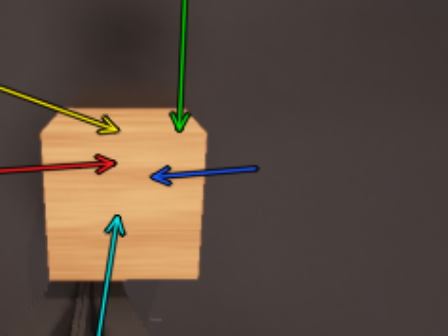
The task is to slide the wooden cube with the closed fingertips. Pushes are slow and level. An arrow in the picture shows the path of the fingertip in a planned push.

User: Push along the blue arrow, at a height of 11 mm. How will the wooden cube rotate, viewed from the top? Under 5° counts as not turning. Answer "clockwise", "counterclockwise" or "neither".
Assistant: neither
